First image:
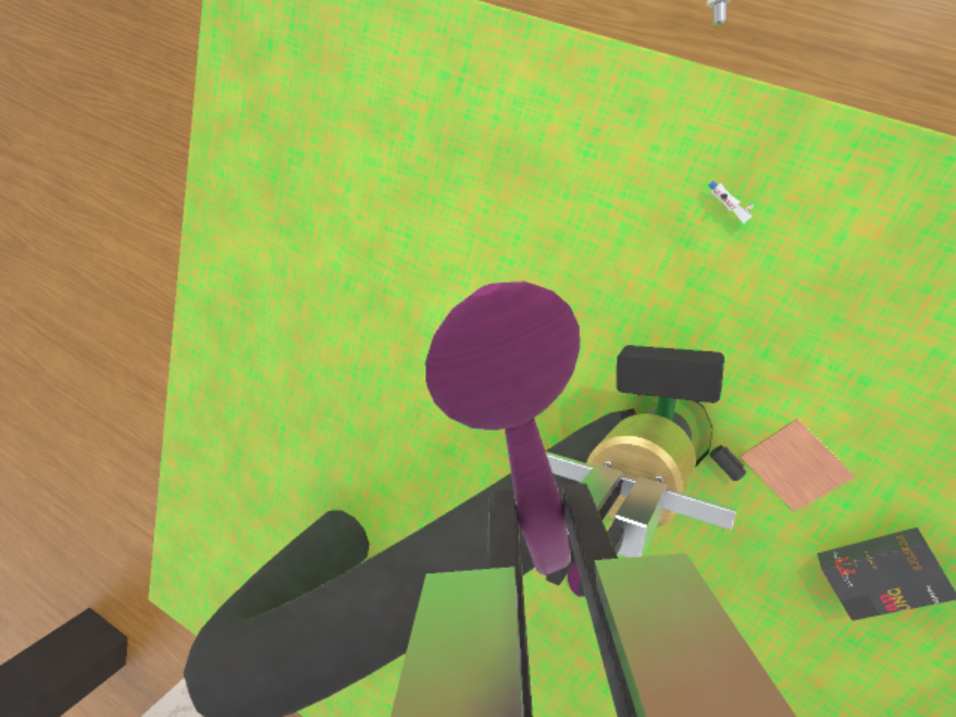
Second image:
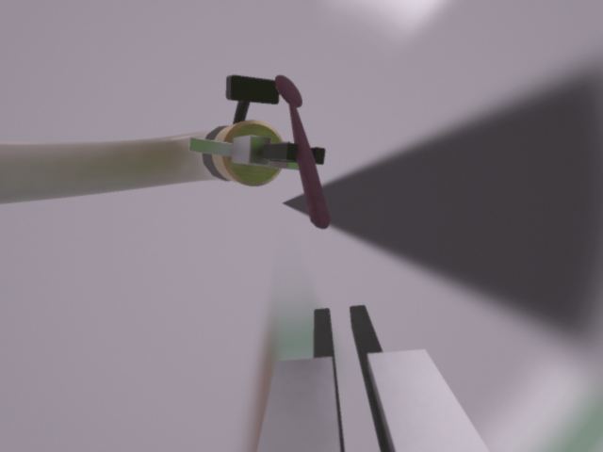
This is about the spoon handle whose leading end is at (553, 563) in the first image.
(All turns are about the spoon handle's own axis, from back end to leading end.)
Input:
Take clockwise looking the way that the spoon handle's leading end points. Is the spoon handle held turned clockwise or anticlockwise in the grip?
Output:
Anticlockwise

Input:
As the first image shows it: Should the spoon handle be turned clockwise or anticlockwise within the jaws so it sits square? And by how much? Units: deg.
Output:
16° clockwise

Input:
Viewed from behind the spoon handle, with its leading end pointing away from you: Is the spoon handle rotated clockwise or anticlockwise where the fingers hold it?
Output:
Anticlockwise
